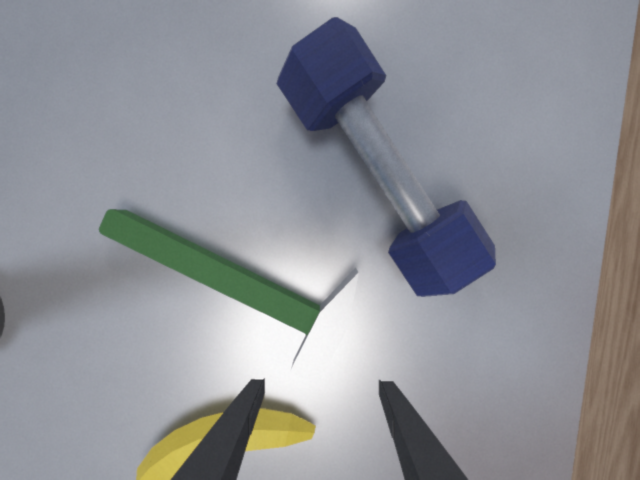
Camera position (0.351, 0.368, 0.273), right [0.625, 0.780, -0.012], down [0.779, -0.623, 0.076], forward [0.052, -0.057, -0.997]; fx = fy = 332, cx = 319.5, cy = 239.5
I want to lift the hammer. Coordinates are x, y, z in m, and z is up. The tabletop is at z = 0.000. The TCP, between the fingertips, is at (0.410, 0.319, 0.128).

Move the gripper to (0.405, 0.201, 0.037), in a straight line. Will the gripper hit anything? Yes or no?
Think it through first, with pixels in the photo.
Path of the gripper's tip: (321, 385) to (194, 411)
Height above the table: 0.128 m to 0.037 m
Nothing is in the way.
Answer: No

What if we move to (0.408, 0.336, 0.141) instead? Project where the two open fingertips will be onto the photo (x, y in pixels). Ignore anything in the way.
(289, 370) and (413, 372)

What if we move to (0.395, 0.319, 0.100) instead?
(256, 336) and (352, 337)

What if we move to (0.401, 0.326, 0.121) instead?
(266, 353) and (374, 355)

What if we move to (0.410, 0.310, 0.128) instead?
(250, 396) and (362, 398)
